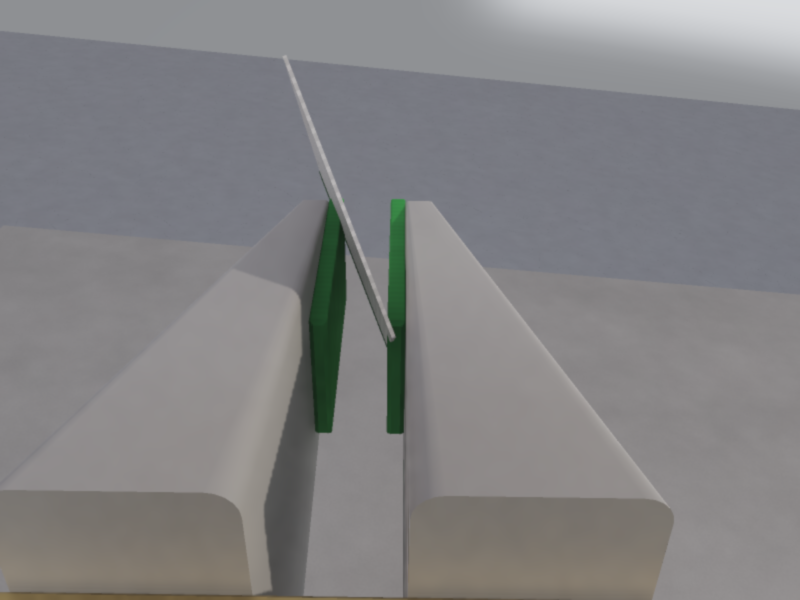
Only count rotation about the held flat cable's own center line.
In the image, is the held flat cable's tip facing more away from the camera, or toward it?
away
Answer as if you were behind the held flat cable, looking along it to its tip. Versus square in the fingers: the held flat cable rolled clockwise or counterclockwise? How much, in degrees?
22° counterclockwise
